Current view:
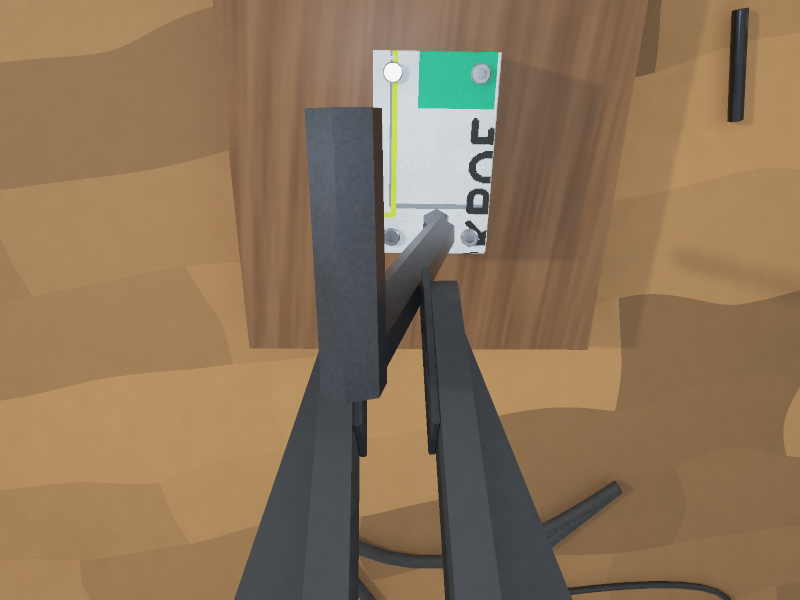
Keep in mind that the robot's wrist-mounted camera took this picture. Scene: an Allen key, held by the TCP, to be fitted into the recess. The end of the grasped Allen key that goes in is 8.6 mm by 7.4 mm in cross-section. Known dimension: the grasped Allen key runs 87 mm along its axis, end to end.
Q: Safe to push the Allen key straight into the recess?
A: No. Tilt the Allen key's rear end 10 degrees right and 10 degrees to the far side, pivoting on its tip. Turn it 2 degrees clockwise, as seen from its rear end. Shift the Allen key 0.004 m to the far side. Then push it straight in.
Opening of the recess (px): (435, 222)
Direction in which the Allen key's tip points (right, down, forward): [0.20, -0.30, 0.93]
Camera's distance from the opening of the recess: 17.2 cm
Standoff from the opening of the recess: 0.025 m
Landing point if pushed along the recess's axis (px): (433, 209)
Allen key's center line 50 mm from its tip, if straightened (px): (465, 314)
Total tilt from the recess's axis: 14 degrees
